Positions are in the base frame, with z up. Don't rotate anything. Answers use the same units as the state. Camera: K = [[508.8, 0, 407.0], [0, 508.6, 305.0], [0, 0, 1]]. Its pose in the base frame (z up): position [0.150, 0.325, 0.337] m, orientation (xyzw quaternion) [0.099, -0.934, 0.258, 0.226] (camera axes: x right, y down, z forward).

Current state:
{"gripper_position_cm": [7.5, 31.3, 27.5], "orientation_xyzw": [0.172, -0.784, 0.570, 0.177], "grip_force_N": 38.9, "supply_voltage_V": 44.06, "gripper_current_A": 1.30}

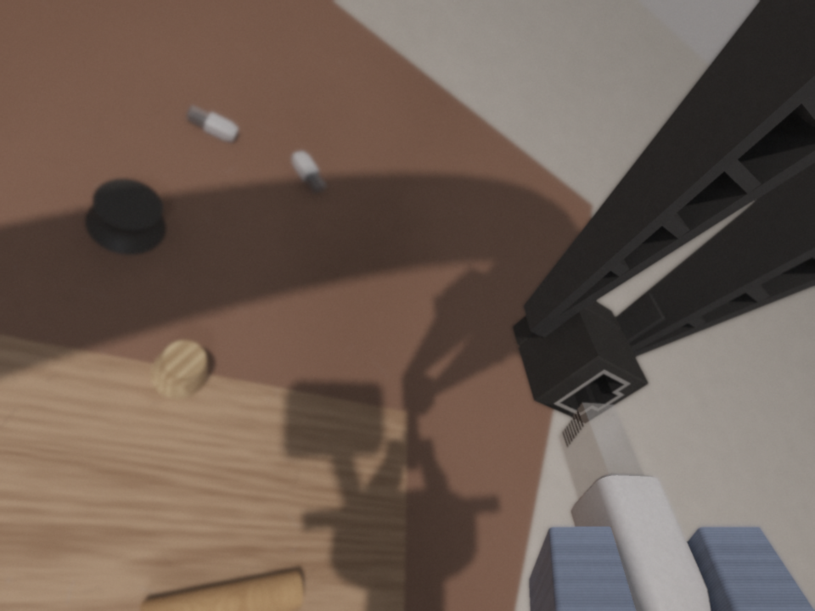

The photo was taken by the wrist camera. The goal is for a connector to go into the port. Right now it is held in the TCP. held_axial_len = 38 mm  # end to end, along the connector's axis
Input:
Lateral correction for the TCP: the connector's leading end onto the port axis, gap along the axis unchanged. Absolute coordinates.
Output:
[6.7, 31.4, 27.3]
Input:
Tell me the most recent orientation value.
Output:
[0.172, -0.784, 0.570, 0.177]
